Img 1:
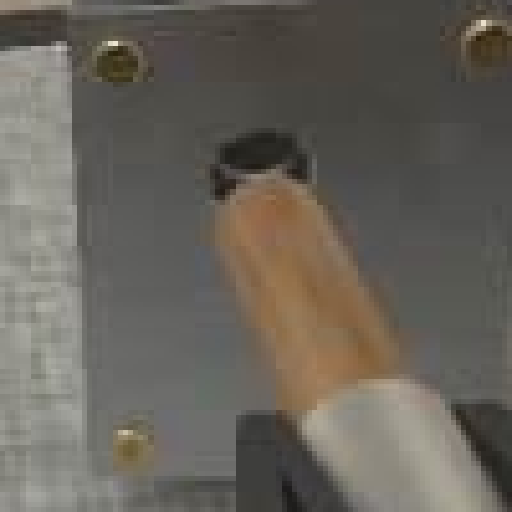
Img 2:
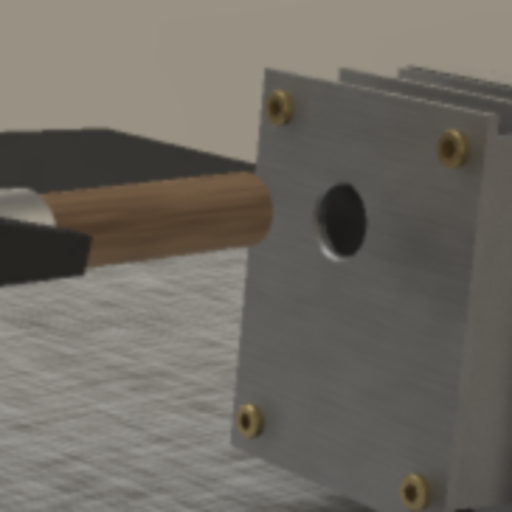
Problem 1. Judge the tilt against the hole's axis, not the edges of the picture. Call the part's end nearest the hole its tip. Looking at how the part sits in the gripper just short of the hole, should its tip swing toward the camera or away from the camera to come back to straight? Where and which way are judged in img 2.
Its tip should swing 8° toward the camera.

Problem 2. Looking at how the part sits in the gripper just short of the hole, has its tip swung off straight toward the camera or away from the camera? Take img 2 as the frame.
Its tip has swung 8° away from the camera.

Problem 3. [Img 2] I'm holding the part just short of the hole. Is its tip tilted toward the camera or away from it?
Away from the camera.

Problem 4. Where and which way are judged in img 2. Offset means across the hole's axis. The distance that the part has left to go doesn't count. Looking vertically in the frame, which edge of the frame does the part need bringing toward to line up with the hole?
The bottom edge

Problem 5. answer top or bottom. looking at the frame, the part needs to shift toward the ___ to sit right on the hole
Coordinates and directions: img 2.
bottom

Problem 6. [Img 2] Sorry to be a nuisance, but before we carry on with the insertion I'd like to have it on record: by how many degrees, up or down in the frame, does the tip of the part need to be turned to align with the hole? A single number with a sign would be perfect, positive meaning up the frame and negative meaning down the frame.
-3°

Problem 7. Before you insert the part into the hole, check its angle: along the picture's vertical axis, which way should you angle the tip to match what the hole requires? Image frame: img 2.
Down

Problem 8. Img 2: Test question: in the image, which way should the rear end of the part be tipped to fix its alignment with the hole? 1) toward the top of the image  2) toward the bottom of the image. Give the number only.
1
